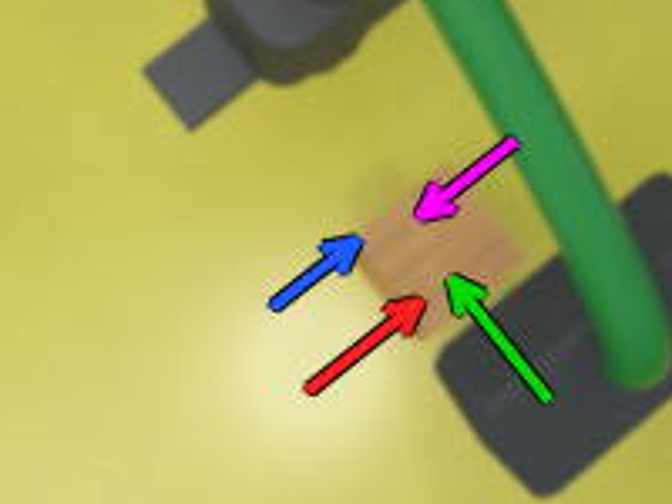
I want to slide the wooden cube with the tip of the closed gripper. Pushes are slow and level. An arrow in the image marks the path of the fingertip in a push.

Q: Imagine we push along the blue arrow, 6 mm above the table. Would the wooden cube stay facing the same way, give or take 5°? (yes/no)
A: no
